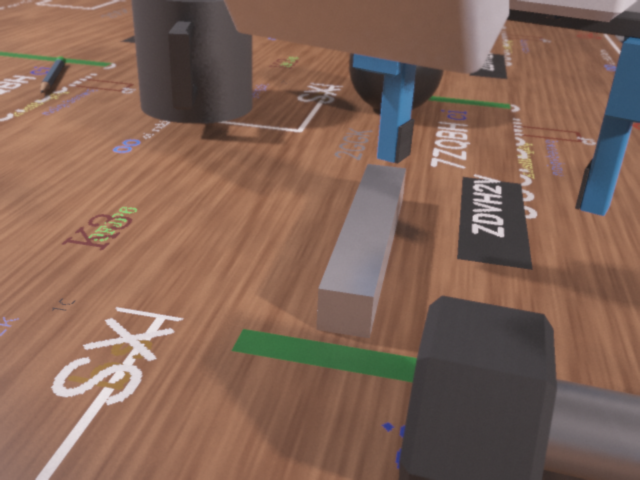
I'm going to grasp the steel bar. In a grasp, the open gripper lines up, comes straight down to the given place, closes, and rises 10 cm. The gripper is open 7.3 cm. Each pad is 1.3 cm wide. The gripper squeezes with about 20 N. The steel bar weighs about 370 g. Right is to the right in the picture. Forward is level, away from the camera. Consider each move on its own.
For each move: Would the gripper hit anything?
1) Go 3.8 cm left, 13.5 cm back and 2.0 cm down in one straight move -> Yes
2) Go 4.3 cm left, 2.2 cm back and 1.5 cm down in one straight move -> No
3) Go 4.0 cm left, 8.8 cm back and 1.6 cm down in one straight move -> Yes
